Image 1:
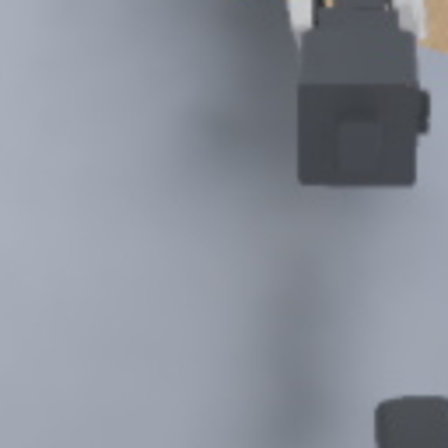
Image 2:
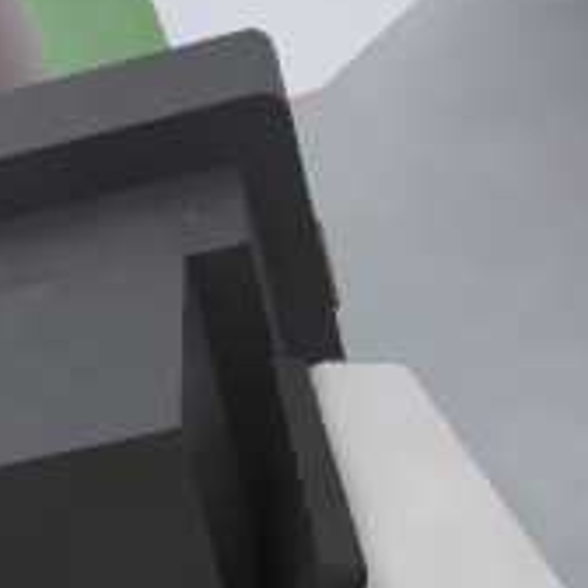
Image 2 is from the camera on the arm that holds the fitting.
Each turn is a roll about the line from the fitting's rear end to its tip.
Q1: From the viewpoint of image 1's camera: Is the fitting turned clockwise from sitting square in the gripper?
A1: Yes
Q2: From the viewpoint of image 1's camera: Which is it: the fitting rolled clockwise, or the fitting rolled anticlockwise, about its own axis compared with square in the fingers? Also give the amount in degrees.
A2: Clockwise, 16.2°
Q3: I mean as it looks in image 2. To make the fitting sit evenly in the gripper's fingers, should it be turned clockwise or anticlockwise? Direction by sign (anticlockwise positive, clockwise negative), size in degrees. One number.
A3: -16.2
